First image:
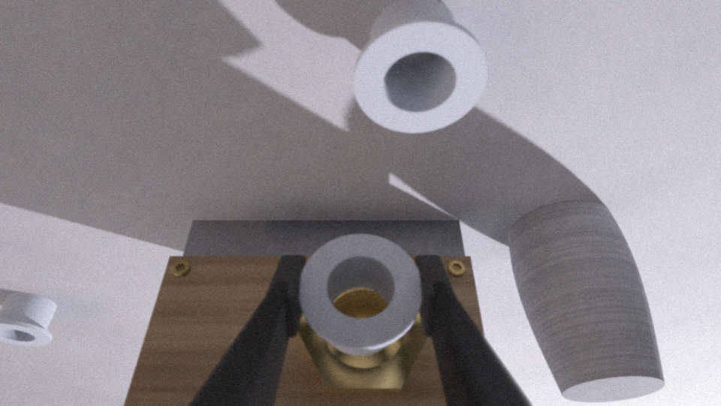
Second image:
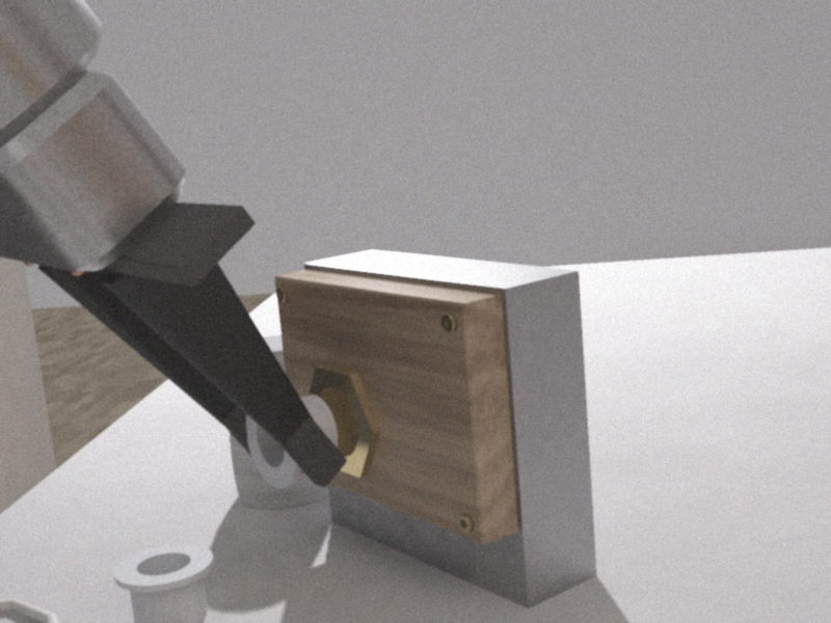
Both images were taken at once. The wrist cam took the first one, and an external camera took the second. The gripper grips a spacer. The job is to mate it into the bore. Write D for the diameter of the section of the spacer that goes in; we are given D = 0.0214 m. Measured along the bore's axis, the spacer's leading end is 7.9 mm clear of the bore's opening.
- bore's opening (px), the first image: [363, 326]
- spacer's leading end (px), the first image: [360, 314]
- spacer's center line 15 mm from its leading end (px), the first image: [360, 290]
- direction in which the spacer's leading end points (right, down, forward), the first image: [-0.01, 0.60, 0.80]
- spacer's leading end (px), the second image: [318, 428]
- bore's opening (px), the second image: [337, 421]
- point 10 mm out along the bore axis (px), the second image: [310, 429]
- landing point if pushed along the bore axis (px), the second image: [339, 422]
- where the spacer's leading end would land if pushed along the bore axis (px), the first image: [360, 326]
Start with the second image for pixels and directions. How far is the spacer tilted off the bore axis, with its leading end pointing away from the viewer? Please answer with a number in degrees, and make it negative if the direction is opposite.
0
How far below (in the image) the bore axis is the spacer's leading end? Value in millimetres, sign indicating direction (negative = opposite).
0
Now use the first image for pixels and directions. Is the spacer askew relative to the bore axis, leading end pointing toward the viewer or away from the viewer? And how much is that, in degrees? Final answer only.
away, 1°
